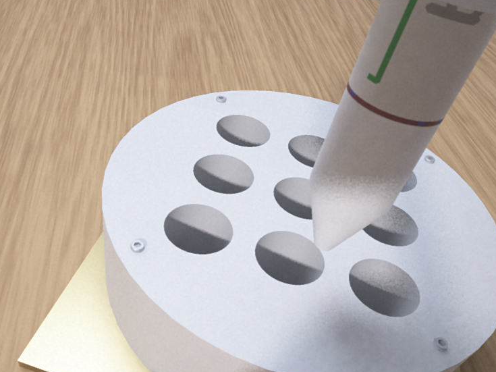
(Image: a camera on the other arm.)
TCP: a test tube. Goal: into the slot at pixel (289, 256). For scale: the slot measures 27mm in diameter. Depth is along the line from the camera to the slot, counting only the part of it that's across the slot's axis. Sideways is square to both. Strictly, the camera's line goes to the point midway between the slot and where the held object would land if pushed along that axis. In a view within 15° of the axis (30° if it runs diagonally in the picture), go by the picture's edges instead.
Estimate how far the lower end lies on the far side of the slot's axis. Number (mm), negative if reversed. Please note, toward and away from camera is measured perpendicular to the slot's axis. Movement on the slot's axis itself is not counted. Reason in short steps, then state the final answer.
Lower end at (323, 244), slot at (289, 256)
Gap along the axis ≈ 22.9 mm
Pushed straight in, it lands at (302, 286)
Its miss has a component of 22.5 px closer to the camera
Scale that way ≈ 1.98 px/mm
Offset = 22.5 / 1.98 = 11.4 mm
=> -11.4

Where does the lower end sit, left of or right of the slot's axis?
right

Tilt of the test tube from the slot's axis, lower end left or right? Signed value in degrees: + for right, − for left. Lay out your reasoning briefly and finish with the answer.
Lower end at (323, 244)
50 mm back along its center line: (394, 100)
If it were straight, that would be at (389, 106)
The difference has a component of 3.1 px right
At about 4.18 px/mm, that's 3.1 / 4.18 = 0.7 mm
Its tail end leans asin(0.7 / 50) = 1° that way, so its lower end points left
=> -1

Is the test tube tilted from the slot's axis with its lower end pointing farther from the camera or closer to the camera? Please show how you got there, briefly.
Lower end at (323, 244)
50 mm back along its center line: (394, 100)
If it were straight, that would be at (389, 106)
The difference has a component of 8.8 px farther from the camera
At about 1.88 px/mm, that's 8.8 / 1.88 = 4.7 mm
Its tail end leans asin(4.7 / 50) = 5° that way, so its lower end points closer to the camera
=> closer
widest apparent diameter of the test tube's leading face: 20 px
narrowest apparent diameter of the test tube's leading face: 12 px
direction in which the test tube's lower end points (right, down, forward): [-0.19, 0.71, 0.68]
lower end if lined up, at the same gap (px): (307, 213)
